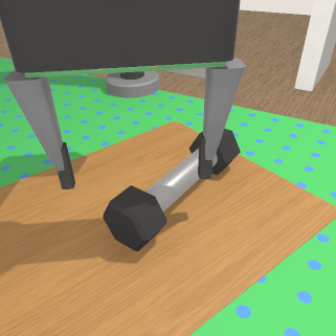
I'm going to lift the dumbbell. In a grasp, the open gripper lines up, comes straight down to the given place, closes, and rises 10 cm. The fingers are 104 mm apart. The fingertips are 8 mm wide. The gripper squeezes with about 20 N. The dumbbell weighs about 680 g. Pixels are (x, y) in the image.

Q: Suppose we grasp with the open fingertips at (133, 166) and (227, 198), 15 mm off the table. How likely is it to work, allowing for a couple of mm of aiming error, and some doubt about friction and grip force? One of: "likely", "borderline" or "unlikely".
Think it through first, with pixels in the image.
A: Way in: clear.
The fingers overlap it by 18 mm from their tips.
Width at the pads: 24 mm
Once gripped, the pads press on it head-on.
Weight: about 680 g
Center of mass: (179, 179), 4 mm horizontally from the middle of where it's gripped
The pads can hold that.
Answer: likely
